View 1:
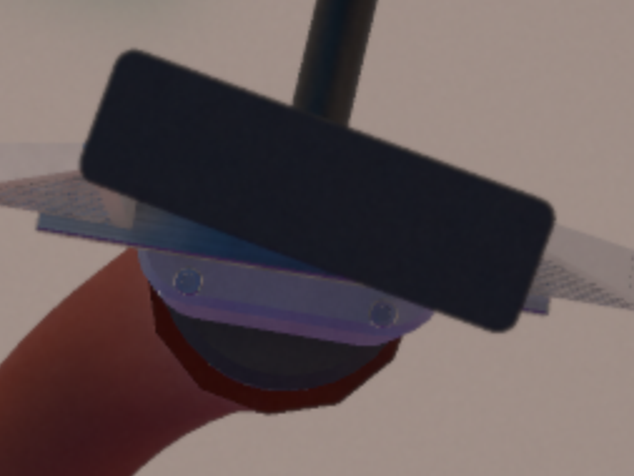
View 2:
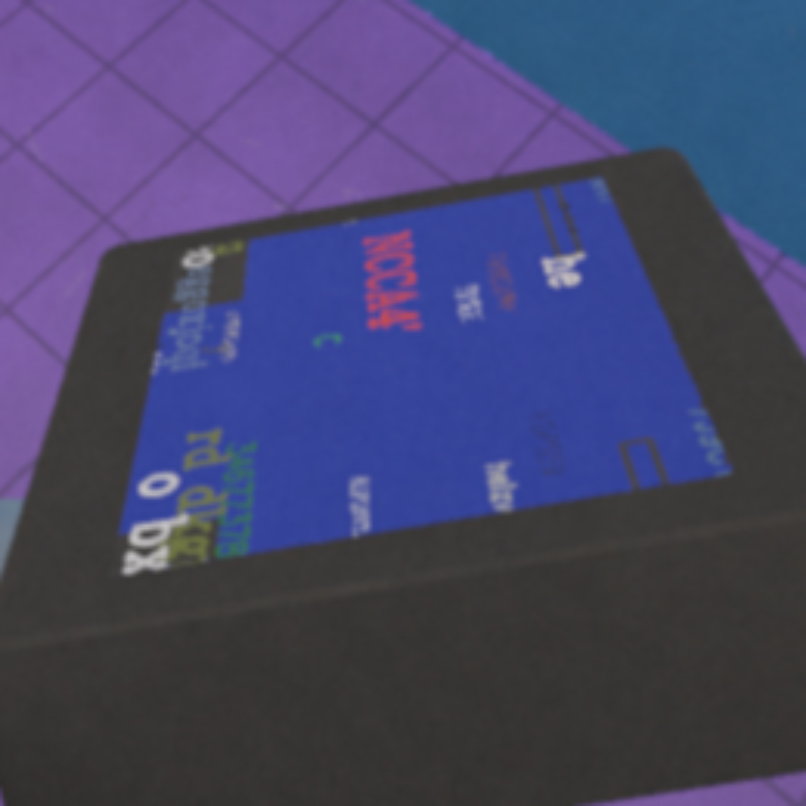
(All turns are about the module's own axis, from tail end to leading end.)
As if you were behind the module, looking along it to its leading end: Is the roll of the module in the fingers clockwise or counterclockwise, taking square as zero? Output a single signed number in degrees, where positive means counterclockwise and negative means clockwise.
11

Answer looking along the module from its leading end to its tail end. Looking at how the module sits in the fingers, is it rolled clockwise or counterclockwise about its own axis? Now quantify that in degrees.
clockwise, 11°

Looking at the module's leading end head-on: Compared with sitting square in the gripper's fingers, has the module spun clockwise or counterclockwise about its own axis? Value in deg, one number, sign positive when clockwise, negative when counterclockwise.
11

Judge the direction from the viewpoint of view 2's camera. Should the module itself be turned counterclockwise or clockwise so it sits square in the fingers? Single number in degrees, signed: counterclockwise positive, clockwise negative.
-11
